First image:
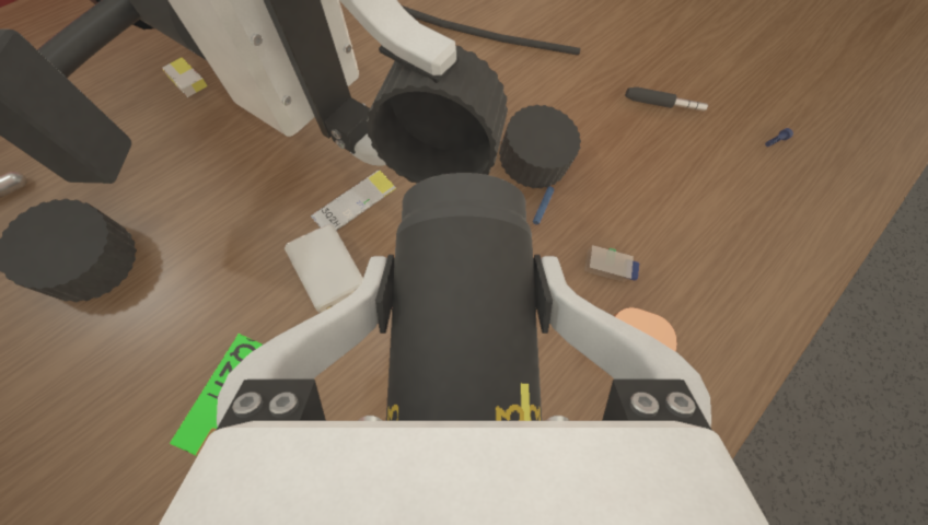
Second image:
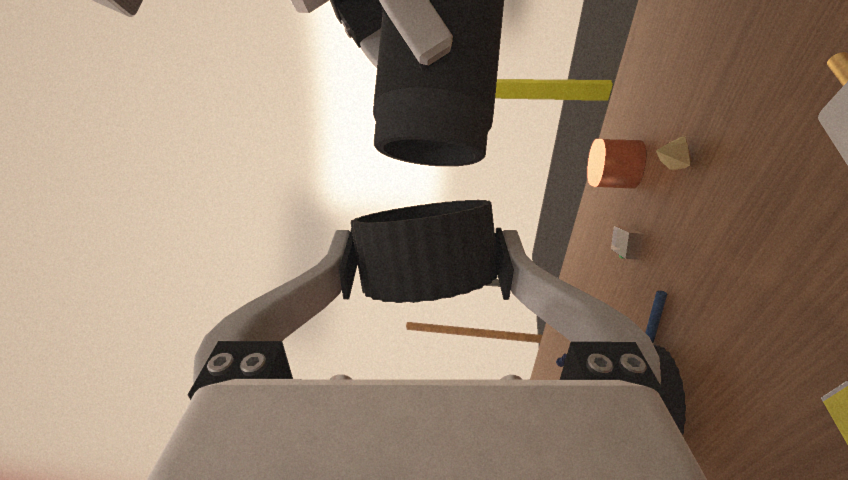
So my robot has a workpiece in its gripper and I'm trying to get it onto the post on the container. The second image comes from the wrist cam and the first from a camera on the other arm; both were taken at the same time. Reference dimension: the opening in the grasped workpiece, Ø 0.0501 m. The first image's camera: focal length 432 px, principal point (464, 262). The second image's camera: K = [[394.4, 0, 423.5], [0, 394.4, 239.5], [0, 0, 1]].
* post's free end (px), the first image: (463, 203)
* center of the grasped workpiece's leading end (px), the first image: (431, 144)
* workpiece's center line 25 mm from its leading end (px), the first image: (445, 105)
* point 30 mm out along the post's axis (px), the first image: (463, 138)
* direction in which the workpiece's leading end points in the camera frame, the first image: [-0.21, 0.83, -0.52]
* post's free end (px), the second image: (429, 153)
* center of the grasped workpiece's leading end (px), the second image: (420, 210)
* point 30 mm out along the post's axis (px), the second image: (422, 222)
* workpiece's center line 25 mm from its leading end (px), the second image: (429, 271)
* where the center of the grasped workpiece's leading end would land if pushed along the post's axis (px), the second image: (427, 144)
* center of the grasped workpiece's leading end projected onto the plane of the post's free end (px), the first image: (429, 202)

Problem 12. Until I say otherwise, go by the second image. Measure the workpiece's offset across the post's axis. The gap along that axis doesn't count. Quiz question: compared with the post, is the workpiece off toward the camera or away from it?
Toward it

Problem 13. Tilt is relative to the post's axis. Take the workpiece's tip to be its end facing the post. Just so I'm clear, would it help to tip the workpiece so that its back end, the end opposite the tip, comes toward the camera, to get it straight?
Yes

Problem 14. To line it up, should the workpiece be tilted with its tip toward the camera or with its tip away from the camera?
Tilt it 12° with its tip away from the camera.

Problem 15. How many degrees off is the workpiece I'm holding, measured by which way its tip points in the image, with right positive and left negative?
-13°

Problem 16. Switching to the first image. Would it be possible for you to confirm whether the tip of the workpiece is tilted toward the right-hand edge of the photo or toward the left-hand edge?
It is tilted toward the left-hand edge.

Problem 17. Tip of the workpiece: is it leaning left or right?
Left.

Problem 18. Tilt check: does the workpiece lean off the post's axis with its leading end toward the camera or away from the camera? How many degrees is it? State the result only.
toward, 13 degrees

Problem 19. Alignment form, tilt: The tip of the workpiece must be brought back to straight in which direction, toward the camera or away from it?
The tip must be brought back 13° away from the camera.
